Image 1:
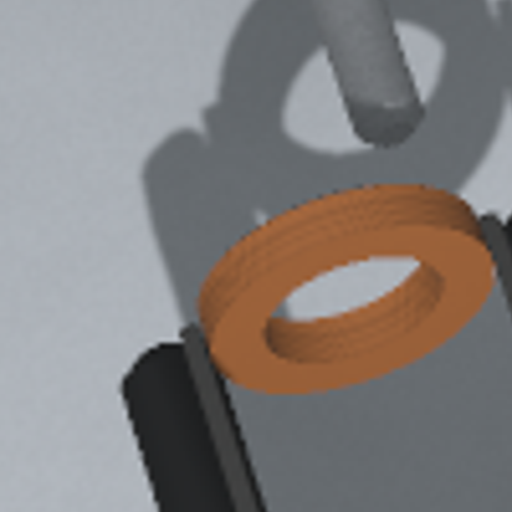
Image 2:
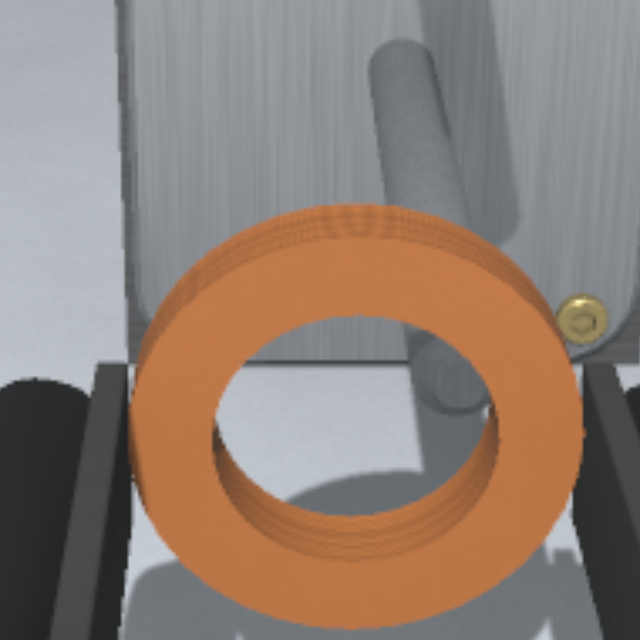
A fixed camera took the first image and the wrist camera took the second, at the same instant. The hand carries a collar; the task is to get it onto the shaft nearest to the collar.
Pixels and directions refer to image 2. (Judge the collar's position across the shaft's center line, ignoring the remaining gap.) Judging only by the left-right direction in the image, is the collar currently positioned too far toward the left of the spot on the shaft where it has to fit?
Yes
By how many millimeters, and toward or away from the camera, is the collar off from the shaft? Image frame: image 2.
8.2 mm toward the camera.
